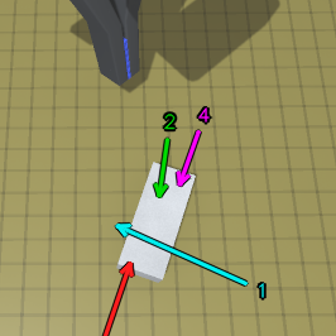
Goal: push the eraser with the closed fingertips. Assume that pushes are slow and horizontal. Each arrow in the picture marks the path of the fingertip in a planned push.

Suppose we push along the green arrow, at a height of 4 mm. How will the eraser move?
It slides along with almost no turn.

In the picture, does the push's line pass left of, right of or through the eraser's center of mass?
Through it

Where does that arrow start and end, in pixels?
From (167, 139) to (159, 195)
